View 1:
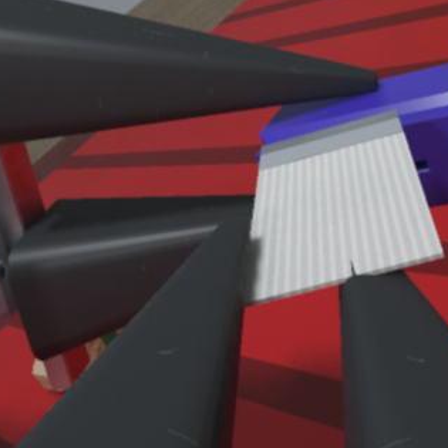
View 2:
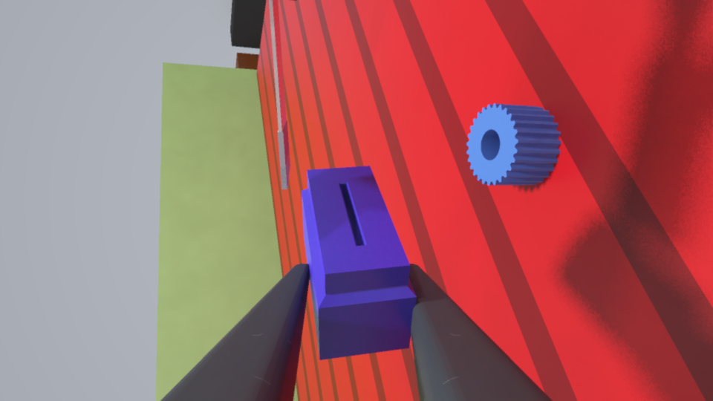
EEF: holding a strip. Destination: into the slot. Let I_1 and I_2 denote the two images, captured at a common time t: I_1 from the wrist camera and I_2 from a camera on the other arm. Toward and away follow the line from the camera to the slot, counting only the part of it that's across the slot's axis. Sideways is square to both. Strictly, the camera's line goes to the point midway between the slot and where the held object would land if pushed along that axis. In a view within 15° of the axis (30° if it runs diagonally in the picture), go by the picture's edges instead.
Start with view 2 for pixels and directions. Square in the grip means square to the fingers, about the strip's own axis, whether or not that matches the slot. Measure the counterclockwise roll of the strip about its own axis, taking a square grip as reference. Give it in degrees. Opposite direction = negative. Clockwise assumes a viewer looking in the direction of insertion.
18
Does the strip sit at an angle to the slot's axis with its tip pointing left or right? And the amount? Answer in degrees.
right, 2 degrees
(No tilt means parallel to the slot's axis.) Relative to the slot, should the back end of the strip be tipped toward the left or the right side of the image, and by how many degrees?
Toward the right side, 2 degrees
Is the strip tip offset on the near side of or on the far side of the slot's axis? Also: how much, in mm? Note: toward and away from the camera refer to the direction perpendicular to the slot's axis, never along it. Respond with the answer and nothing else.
near side, 0.3 mm
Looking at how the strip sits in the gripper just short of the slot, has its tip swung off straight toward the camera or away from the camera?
Its tip has swung 19° toward the camera.
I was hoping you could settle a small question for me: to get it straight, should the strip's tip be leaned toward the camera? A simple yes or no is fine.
No
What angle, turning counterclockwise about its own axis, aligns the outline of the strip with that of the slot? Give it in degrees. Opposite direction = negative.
3
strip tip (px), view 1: (329, 130)
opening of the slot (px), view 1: (363, 176)
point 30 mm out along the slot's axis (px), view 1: (311, 275)
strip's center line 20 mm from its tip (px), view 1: (333, 180)
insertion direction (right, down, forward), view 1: [0.33, -0.39, 0.86]
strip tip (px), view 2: (286, 176)
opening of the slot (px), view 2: (351, 210)
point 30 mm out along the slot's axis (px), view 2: (354, 71)
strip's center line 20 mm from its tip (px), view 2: (279, 71)
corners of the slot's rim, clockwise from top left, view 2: (339, 183), (346, 182), (364, 244), (357, 244)
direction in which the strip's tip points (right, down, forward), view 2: [0.03, 0.96, 0.27]
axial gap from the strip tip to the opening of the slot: 9.1 mm
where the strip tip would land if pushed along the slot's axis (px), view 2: (289, 213)
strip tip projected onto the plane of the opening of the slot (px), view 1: (344, 107)
